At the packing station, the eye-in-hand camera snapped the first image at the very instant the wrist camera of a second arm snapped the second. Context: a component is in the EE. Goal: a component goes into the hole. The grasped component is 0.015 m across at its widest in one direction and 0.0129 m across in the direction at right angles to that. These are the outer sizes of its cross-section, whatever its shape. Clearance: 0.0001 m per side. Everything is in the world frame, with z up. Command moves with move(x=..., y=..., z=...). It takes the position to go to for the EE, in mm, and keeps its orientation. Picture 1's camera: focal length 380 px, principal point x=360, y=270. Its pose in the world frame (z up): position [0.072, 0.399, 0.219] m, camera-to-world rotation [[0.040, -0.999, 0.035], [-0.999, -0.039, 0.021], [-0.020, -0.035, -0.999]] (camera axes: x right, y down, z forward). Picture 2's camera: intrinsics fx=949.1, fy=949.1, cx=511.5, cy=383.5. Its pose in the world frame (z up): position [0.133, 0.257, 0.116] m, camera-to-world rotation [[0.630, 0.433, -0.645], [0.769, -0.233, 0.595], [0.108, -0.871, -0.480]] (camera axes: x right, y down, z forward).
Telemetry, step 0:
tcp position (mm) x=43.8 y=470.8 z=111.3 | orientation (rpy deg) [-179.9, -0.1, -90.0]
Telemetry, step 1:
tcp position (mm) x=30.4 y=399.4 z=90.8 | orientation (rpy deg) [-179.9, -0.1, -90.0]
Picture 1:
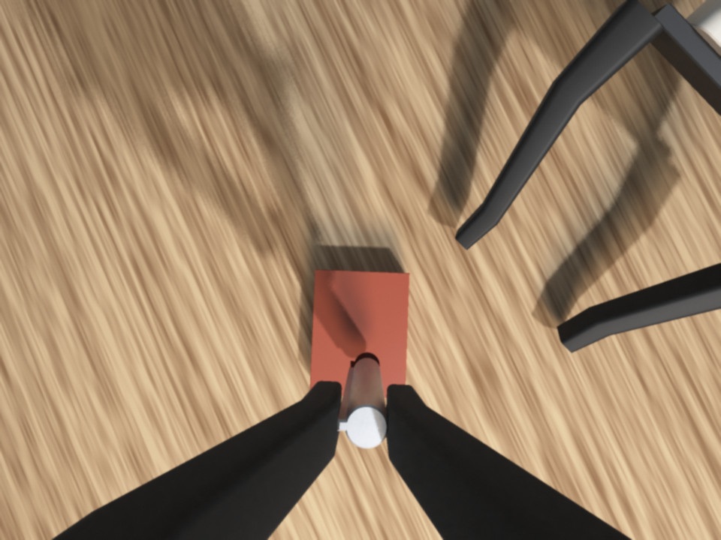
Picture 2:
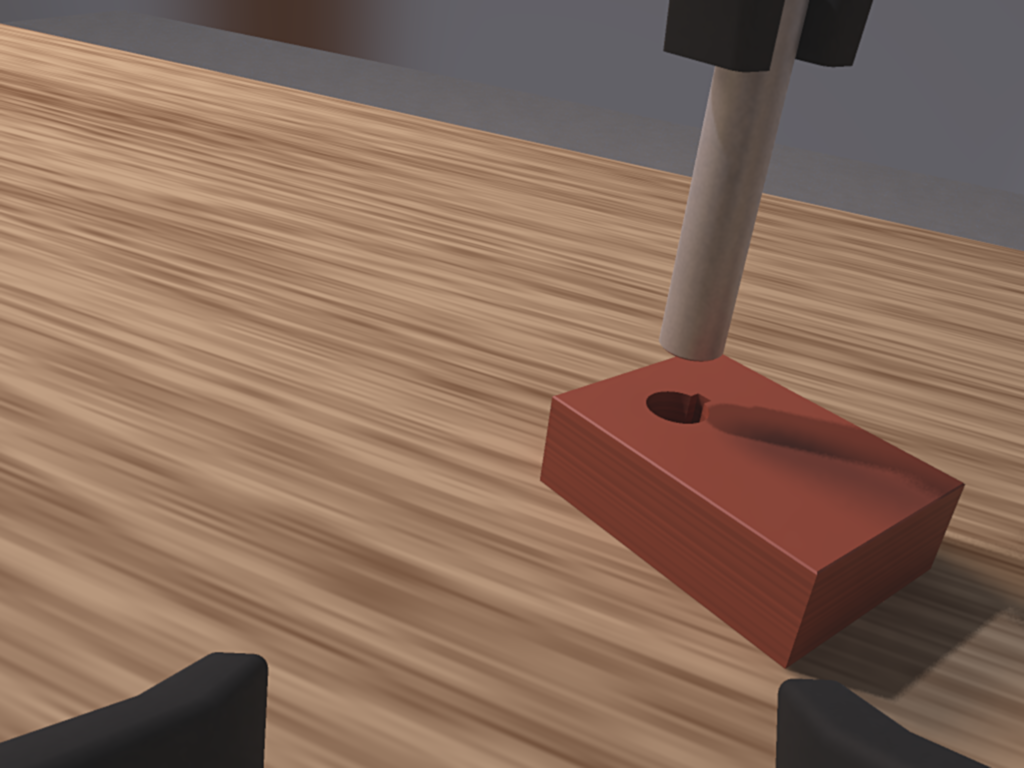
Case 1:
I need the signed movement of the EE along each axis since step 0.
x=-13.4 y=-71.4 z=-20.5
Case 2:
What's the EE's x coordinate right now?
30.4 mm
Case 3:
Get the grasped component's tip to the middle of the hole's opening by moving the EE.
move(x=30.4, y=399.4, z=77.1)
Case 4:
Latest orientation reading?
[-179.9, -0.1, -90.0]
